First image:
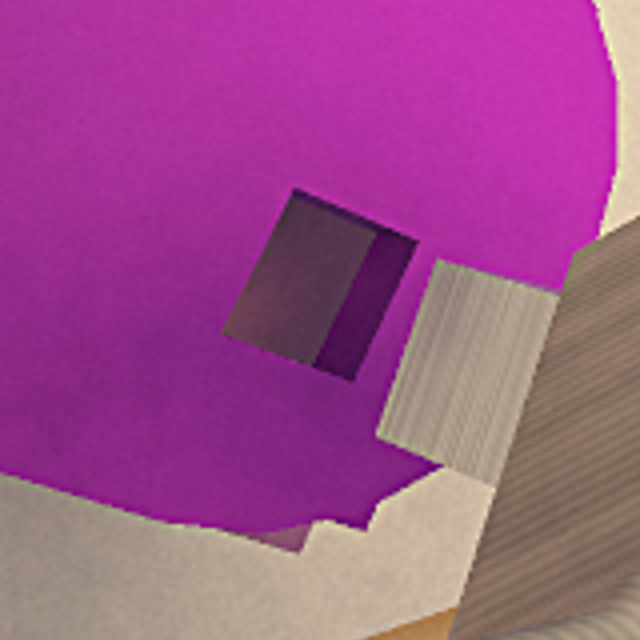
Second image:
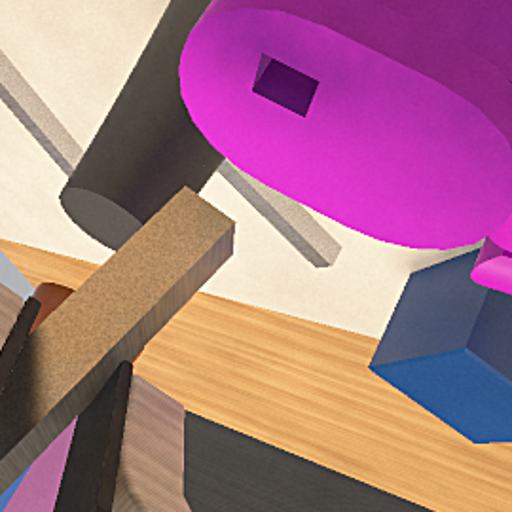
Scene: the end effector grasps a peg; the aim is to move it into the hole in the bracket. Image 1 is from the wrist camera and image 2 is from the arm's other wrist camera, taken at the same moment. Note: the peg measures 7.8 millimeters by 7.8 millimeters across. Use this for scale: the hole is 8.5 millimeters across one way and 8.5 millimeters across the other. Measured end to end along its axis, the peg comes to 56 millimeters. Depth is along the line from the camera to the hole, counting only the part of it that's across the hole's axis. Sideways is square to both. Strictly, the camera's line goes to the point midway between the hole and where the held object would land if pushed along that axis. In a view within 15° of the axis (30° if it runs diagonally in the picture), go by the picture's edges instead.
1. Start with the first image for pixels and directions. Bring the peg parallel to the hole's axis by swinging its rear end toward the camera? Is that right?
Yes
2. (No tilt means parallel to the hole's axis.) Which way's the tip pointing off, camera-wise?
Toward the camera.
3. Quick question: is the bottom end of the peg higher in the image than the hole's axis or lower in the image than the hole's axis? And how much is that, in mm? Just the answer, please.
1 mm lower
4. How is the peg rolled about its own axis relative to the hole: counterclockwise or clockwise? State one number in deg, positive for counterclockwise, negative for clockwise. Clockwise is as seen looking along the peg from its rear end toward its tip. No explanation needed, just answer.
+8
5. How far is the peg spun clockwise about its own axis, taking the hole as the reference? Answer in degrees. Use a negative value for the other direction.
-8
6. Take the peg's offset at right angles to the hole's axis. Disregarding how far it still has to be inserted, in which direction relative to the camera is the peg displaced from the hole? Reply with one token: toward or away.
toward
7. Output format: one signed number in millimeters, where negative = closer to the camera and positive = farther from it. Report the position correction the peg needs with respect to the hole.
1
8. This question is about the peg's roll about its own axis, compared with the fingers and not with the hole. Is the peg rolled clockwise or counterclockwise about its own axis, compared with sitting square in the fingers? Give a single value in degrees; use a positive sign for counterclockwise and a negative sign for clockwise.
+28
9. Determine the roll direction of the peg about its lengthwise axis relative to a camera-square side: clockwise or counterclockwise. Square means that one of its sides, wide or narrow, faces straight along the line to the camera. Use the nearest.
Counterclockwise
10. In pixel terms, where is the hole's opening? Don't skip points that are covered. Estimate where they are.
(324, 285)
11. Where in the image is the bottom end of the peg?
(473, 359)
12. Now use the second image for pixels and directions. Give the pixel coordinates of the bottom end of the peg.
(209, 221)
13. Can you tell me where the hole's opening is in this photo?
(284, 86)
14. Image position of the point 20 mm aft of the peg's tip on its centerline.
(94, 335)
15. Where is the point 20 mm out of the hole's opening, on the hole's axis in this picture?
(216, 198)
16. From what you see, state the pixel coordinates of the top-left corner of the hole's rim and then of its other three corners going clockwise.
(262, 52), (319, 81), (305, 118), (251, 91)
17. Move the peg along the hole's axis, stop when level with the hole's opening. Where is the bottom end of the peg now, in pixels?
(292, 82)
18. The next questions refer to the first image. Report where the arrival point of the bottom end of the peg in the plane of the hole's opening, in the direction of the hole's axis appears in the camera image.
(297, 305)
